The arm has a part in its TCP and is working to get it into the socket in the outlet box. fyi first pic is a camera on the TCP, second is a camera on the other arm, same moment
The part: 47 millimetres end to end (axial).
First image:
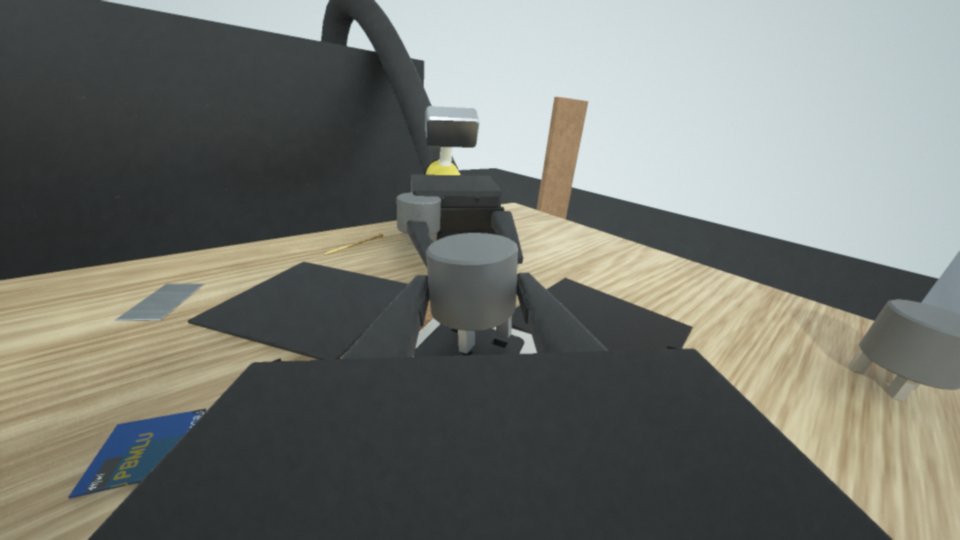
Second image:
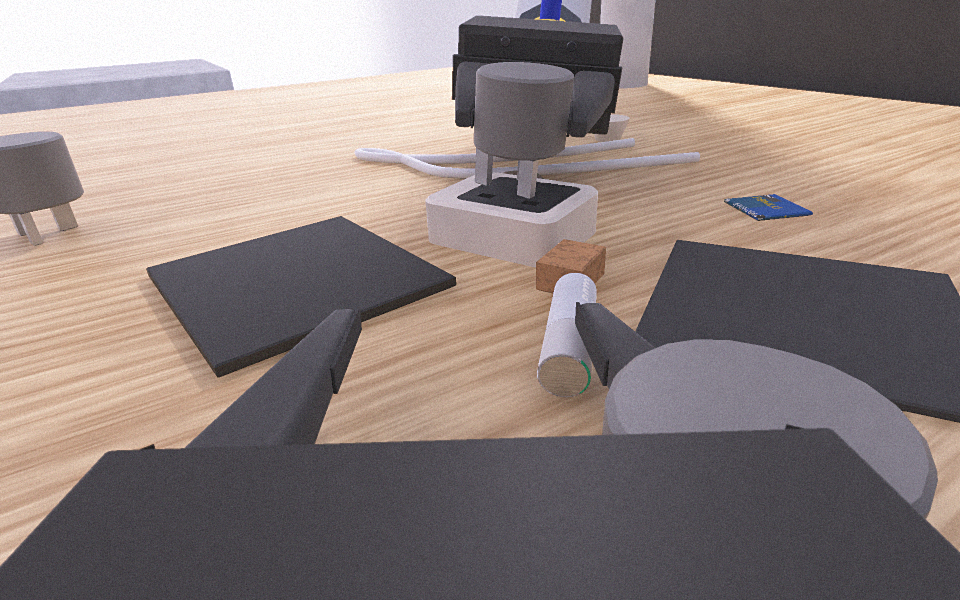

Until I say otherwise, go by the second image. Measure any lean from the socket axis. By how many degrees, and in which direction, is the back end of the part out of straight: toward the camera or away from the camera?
3°, toward the camera

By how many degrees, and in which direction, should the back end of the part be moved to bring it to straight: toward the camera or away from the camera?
3°, away from the camera

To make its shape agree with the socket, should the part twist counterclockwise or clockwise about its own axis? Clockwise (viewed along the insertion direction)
counterclockwise

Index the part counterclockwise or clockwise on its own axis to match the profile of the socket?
counterclockwise

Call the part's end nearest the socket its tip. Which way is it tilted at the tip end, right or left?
left

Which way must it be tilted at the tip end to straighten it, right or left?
right

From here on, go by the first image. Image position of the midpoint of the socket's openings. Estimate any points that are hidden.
[471, 346]

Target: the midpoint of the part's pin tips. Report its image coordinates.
[474, 339]

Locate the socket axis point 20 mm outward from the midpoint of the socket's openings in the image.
[474, 311]

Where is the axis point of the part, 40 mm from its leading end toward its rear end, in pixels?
[472, 260]

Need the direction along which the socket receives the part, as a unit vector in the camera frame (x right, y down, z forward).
[-0.08, 0.90, 0.42]

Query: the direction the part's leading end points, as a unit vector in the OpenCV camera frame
[0.01, 0.92, 0.38]

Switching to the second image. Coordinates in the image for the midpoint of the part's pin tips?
[516, 184]

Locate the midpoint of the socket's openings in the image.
[519, 193]

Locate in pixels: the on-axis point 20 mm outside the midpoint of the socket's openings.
[518, 147]

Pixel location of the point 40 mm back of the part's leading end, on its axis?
[524, 88]

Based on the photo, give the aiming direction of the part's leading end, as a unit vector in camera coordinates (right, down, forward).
[-0.05, 0.85, 0.53]

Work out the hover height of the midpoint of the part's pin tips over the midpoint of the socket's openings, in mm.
4.1 mm

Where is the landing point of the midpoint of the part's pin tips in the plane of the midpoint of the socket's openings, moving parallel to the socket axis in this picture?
[516, 193]

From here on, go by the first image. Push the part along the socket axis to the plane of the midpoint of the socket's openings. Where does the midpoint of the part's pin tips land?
[473, 346]

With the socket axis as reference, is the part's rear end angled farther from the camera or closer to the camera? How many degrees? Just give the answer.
farther, 3 degrees

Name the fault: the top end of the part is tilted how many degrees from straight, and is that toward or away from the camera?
3 degrees away from the camera
